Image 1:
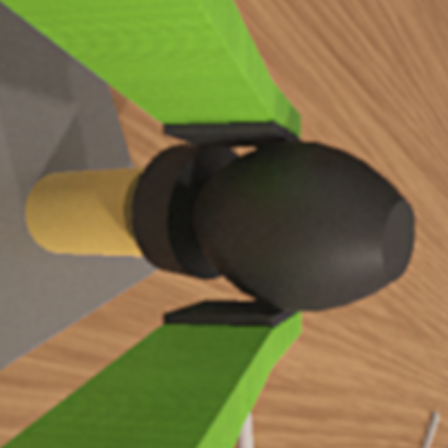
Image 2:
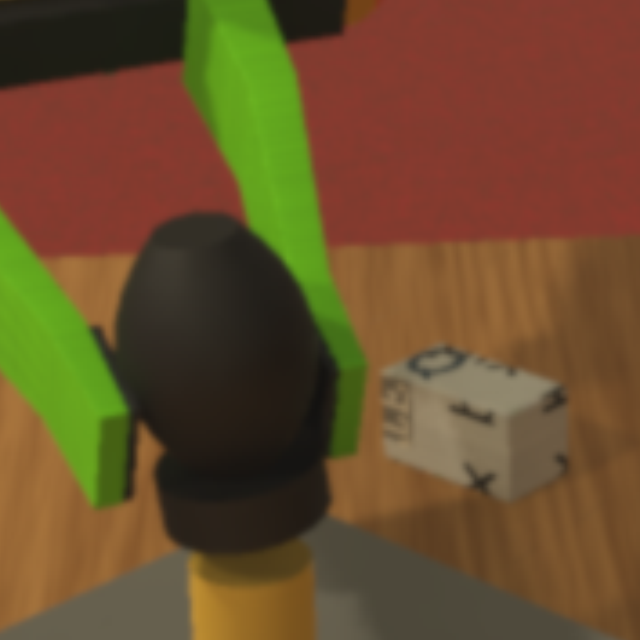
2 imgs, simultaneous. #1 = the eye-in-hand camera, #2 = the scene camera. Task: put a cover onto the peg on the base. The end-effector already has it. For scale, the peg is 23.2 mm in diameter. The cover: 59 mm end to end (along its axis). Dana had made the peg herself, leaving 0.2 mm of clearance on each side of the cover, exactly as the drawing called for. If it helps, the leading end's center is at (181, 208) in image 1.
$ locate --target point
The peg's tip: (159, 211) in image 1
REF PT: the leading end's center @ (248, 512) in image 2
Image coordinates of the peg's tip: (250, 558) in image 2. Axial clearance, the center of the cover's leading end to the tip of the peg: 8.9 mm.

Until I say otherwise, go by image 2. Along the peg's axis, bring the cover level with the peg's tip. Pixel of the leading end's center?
(250, 554)
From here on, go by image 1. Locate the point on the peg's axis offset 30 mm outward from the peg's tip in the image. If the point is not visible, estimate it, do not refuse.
(253, 210)
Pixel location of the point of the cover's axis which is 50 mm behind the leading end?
(360, 234)
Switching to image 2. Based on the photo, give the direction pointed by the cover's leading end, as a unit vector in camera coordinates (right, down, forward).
[0.11, 0.90, 0.43]
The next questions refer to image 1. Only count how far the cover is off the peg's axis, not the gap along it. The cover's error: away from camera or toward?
Toward the camera.
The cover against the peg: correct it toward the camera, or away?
away
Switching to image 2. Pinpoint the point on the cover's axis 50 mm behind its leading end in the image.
(202, 274)
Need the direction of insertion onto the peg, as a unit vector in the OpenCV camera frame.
[0.00, 0.92, 0.39]
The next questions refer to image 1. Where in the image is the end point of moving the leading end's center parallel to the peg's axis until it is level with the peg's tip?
(155, 209)
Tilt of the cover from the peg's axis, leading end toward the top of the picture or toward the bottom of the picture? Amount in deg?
Up, 7°
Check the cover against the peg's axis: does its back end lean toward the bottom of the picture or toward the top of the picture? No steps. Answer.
Down
